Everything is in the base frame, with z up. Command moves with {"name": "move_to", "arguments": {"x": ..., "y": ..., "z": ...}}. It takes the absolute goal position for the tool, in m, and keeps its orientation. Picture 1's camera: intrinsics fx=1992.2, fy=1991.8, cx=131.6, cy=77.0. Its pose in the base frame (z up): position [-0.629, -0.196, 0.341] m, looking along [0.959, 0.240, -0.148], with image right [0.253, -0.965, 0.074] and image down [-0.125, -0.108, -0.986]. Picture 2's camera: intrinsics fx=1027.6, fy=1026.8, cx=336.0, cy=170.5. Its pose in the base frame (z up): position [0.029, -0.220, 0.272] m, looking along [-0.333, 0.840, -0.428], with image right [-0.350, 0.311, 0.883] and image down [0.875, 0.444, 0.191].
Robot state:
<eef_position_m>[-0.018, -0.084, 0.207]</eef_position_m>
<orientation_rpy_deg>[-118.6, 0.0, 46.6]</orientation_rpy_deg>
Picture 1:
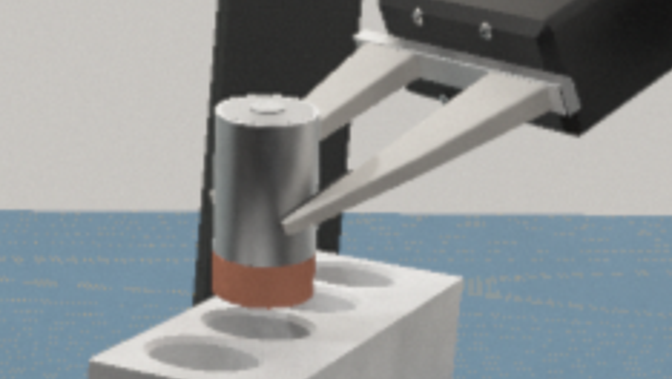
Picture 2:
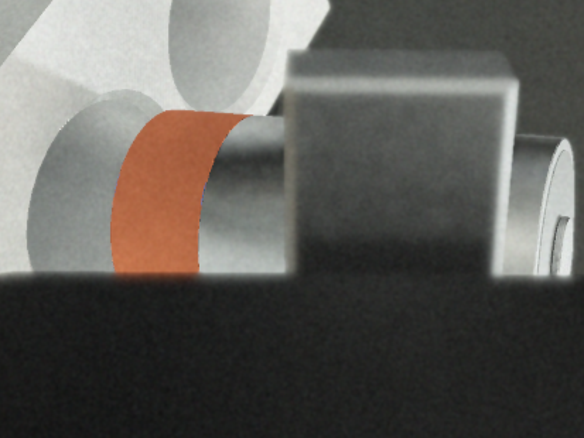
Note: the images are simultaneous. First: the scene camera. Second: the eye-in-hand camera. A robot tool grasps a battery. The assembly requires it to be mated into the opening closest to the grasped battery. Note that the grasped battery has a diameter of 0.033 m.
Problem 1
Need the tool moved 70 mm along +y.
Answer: {"name": "move_to", "arguments": {"x": -0.018, "y": -0.014, "z": 0.207}}
